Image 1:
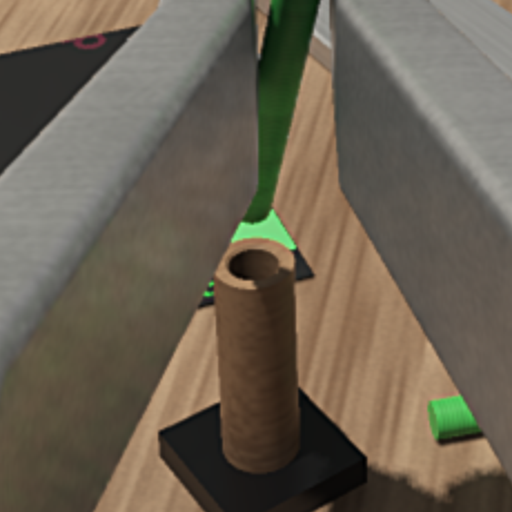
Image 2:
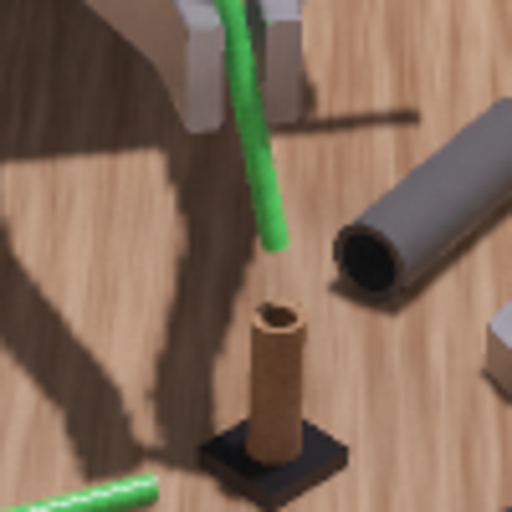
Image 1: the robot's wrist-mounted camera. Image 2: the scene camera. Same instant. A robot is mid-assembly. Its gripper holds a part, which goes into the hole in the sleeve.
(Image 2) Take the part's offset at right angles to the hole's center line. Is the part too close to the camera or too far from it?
Too far

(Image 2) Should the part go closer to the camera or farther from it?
Closer

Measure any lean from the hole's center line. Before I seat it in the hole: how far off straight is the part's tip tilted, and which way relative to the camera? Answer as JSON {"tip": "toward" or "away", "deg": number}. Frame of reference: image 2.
{"tip": "toward", "deg": 18}

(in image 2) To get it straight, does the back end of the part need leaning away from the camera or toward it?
Toward the camera

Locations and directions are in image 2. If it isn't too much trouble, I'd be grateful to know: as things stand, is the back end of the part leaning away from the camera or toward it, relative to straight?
Away

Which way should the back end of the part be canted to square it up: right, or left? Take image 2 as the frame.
It should be canted right.

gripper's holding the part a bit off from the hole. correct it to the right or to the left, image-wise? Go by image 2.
to the right

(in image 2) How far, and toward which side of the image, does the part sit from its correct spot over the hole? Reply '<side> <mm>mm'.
left 1.0mm
